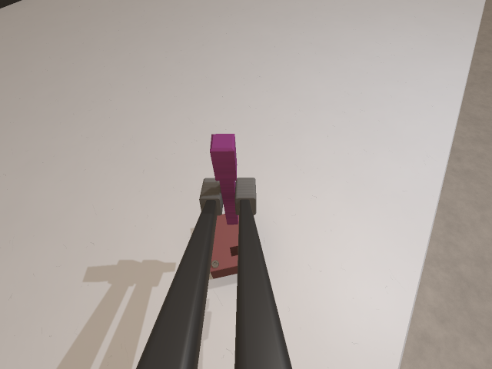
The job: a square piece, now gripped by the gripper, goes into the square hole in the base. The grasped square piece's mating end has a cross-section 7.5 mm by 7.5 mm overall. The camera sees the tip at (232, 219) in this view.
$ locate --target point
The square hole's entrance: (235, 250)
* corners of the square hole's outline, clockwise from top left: (229, 247), (238, 245), (240, 254), (231, 256)
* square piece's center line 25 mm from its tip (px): (230, 201)
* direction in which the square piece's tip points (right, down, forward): [0.03, 0.56, 0.83]
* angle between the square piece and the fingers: 74 degrees
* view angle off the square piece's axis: 27 degrees
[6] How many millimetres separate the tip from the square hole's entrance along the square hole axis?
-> Can't tell exactly at this size: probably 47 to 71 mm. A closer look would help.
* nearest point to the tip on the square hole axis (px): (230, 218)
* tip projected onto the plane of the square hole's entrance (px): (236, 251)
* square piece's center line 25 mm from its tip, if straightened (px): (230, 201)
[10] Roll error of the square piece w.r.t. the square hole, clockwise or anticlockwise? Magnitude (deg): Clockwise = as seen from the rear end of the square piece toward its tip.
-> Hard to tell from this view: probably between 31 degrees clockwise and 1 degree clockwise. I'd look again from closer, or from another side.
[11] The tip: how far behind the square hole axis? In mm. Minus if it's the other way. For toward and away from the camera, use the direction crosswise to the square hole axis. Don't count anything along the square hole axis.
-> -1.3
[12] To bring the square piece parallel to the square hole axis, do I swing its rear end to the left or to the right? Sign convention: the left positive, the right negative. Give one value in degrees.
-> 0
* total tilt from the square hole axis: 0 degrees
